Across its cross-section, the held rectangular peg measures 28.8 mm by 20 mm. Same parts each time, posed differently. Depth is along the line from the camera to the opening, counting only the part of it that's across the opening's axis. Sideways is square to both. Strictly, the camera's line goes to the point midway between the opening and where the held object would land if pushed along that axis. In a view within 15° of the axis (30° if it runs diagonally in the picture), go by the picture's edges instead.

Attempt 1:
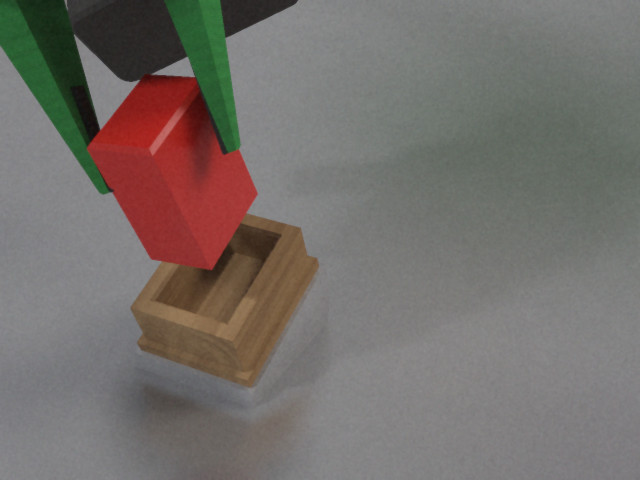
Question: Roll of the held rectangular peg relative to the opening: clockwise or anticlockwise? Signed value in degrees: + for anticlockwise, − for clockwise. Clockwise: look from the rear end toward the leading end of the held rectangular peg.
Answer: +2.0

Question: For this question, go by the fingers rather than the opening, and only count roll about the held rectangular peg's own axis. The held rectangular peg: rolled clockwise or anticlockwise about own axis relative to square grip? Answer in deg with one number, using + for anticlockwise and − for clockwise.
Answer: -29.8

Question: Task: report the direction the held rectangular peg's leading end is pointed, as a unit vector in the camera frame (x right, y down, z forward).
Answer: [0.26, 0.67, 0.70]

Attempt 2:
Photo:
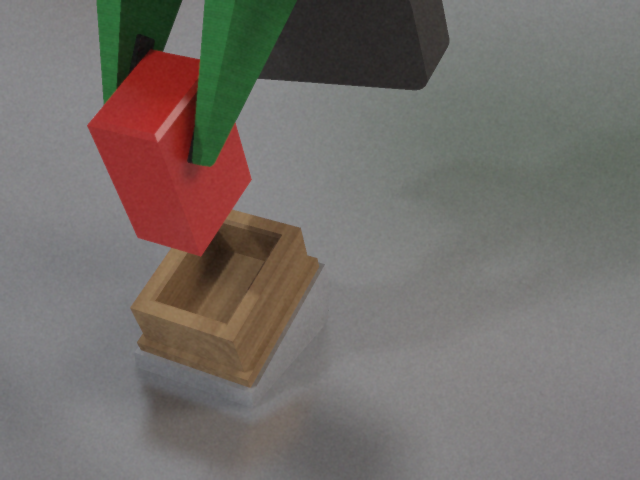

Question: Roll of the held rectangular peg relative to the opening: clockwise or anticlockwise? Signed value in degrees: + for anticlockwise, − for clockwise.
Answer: 0.0

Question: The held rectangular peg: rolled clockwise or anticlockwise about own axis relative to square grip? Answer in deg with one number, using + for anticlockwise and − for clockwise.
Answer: 0.0

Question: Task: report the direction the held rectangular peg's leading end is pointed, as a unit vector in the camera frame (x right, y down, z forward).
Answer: [0.14, 0.64, 0.76]

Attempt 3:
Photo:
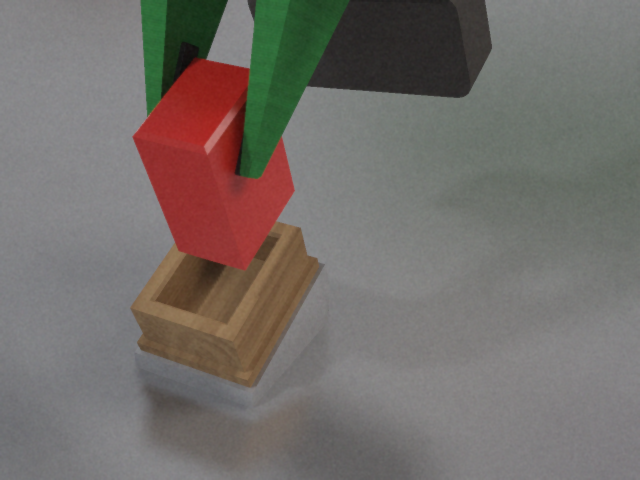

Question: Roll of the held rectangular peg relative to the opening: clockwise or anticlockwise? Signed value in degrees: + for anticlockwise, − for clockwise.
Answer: 0.0

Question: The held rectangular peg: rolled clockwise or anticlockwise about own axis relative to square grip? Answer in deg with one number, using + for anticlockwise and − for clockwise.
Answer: 0.0

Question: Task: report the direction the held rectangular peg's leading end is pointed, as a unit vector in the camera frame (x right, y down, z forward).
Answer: [0.14, 0.64, 0.76]

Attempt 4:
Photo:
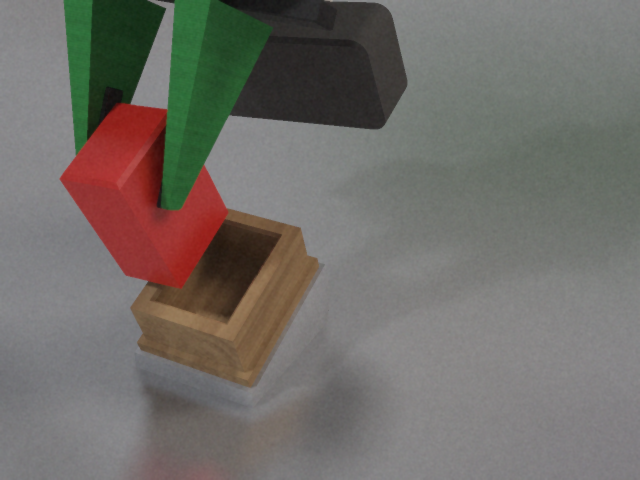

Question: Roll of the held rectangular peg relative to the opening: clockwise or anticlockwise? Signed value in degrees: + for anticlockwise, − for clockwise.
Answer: 0.0

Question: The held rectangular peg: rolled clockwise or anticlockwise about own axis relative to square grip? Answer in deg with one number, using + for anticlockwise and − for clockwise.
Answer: +0.1

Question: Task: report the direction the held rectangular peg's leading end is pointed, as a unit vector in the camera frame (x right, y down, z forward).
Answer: [0.26, 0.63, 0.73]

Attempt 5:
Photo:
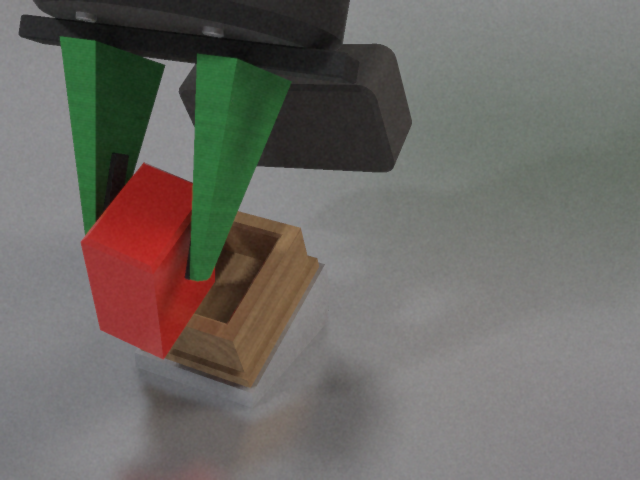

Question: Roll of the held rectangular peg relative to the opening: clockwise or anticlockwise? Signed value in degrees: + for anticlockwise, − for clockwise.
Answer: -0.1

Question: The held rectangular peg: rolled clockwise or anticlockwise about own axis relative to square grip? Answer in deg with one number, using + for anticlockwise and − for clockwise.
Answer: -5.1

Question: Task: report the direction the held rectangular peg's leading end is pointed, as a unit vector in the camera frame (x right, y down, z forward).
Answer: [-0.07, 0.59, 0.80]

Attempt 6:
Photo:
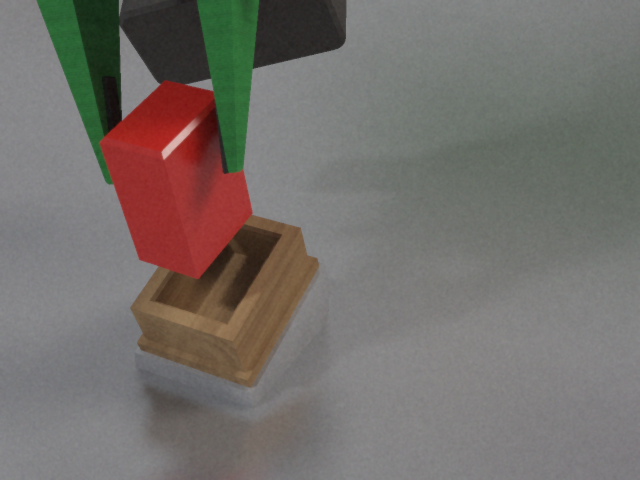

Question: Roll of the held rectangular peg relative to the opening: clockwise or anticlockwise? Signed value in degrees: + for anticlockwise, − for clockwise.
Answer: -2.3

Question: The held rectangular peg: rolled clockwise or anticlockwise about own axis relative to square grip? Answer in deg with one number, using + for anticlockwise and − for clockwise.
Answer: -24.2

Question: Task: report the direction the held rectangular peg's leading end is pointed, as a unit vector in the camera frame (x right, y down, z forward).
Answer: [0.11, 0.73, 0.68]

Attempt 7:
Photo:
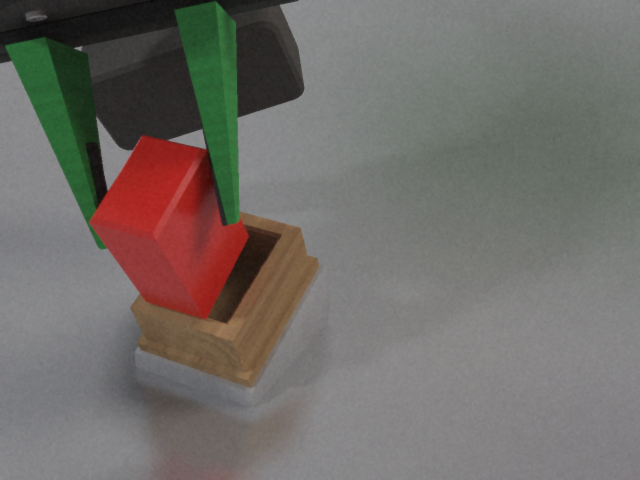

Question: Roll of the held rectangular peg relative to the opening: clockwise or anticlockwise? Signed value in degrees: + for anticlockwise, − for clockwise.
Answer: +1.1

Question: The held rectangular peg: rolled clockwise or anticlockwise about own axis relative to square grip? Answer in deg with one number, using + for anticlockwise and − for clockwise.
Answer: -29.9

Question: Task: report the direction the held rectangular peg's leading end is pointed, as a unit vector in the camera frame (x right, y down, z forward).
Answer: [0.19, 0.54, 0.82]

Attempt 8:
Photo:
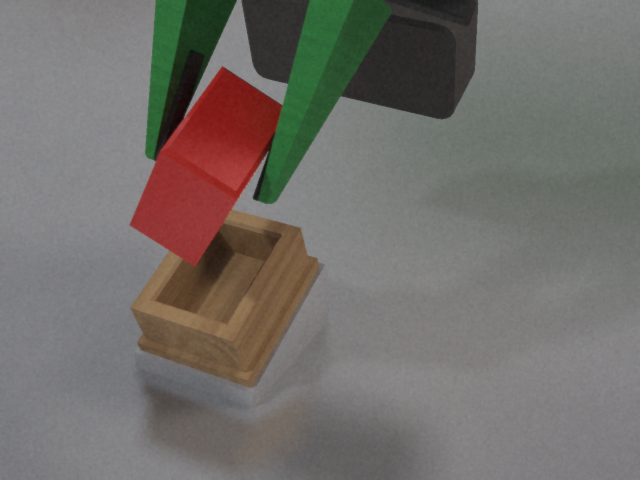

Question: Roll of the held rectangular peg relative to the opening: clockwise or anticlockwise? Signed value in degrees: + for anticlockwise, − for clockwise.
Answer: 0.0

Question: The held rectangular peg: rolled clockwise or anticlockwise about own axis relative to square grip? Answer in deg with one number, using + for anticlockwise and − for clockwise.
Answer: -0.2

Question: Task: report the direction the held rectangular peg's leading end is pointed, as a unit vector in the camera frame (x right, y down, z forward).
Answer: [-0.34, 0.38, 0.86]
